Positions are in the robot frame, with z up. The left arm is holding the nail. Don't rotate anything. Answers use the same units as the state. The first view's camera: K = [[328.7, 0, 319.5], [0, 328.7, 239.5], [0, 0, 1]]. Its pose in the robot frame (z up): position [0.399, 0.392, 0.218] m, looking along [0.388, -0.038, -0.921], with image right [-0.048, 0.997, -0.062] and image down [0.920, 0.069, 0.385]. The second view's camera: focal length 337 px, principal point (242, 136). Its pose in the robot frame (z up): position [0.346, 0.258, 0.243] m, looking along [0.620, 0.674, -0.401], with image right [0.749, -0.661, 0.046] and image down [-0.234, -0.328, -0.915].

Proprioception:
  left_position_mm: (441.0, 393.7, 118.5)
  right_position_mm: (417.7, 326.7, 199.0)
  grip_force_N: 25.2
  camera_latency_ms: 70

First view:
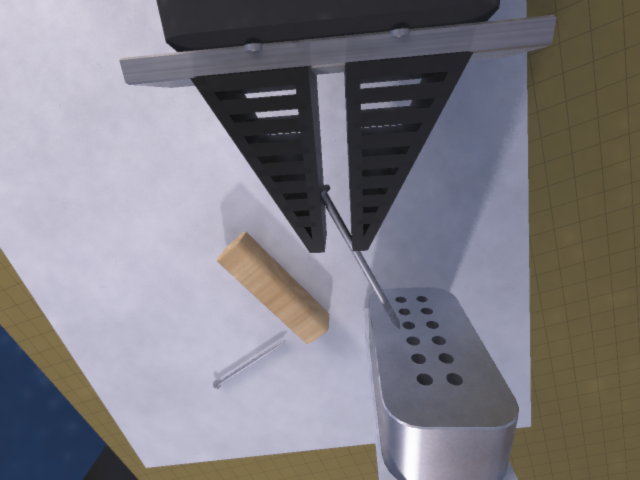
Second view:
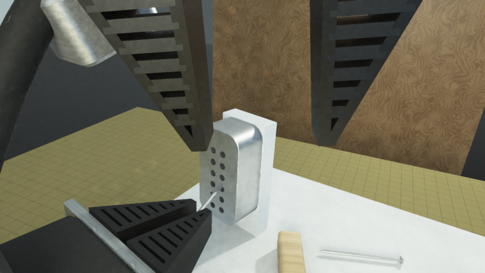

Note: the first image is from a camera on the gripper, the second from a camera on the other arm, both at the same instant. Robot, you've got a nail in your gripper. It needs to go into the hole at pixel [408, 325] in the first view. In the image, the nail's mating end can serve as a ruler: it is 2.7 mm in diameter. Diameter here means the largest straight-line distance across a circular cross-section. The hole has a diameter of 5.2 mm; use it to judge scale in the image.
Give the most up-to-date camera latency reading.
70 ms
